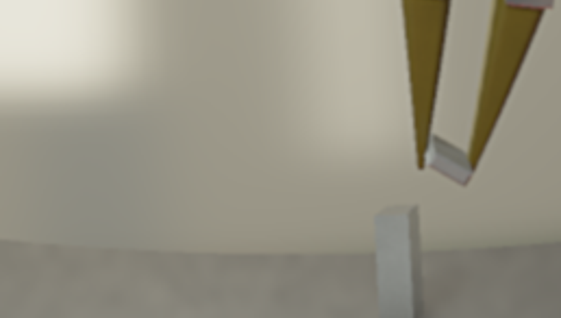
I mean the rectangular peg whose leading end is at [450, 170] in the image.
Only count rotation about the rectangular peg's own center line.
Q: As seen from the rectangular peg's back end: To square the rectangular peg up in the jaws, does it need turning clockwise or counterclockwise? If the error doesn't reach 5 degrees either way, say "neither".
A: clockwise
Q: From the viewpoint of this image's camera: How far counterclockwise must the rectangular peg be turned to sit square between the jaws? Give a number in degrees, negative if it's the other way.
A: 23
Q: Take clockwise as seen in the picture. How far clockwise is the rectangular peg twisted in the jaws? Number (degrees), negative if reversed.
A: 23
